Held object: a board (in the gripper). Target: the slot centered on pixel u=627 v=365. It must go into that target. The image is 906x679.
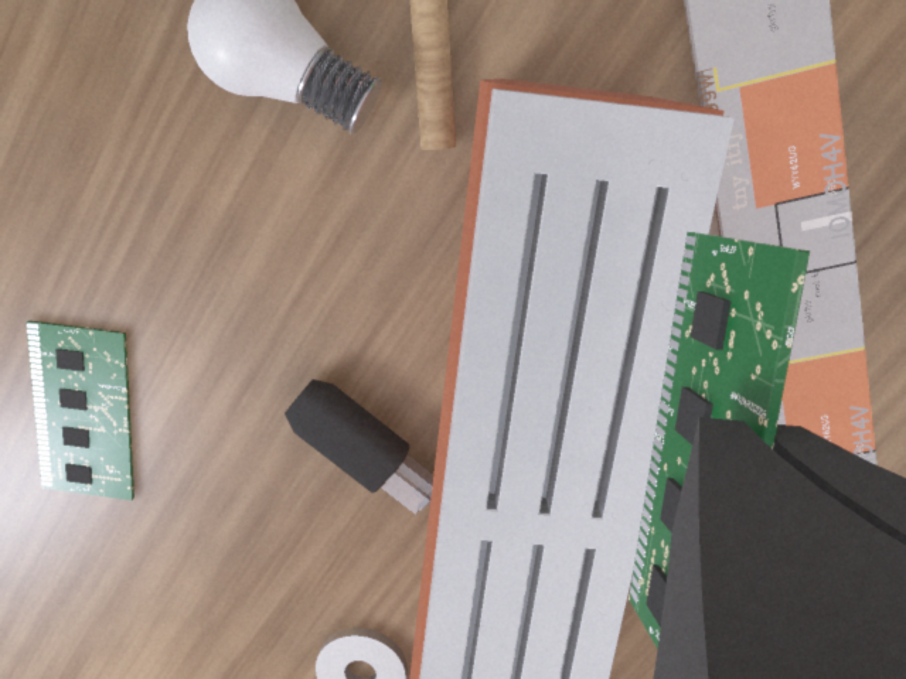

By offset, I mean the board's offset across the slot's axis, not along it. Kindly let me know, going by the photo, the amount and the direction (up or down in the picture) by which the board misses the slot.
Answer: Down, 5 mm
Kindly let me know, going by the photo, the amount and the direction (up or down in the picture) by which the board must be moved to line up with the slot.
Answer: Up, 5 mm
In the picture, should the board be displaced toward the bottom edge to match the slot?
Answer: No
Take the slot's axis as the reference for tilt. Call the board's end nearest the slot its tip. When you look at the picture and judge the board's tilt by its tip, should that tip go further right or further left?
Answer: The tip should go further right.
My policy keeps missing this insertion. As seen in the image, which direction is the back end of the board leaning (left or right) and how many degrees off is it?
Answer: Right, 3 degrees
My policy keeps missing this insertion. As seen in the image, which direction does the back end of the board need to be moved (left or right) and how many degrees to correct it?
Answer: Left, 3 degrees
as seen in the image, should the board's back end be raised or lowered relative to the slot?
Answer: it should be lowered.
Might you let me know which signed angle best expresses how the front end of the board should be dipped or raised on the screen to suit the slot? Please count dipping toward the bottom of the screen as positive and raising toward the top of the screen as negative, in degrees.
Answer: -8°
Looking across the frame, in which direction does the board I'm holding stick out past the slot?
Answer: To the right.
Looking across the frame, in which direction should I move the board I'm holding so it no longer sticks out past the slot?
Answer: To the left.
